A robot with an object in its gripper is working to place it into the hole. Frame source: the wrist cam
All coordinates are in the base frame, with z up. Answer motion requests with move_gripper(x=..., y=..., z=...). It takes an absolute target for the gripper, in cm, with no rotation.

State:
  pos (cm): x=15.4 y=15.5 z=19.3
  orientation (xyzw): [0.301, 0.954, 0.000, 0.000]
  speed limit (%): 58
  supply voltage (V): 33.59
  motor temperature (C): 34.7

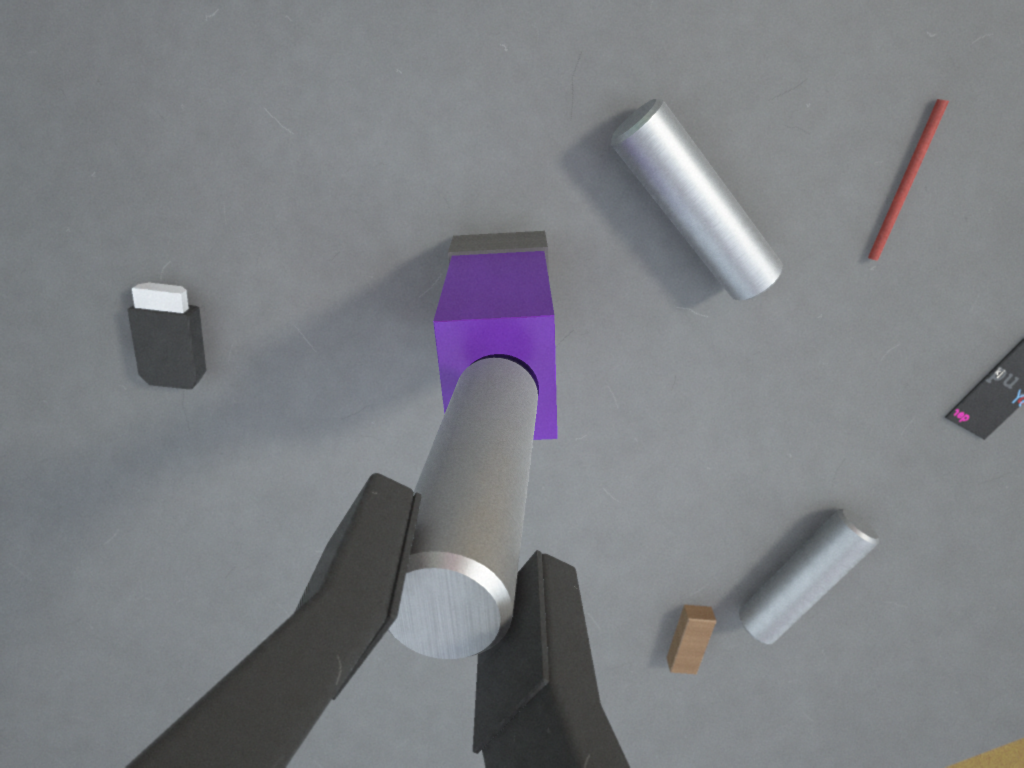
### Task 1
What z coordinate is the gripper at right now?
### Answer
19.3
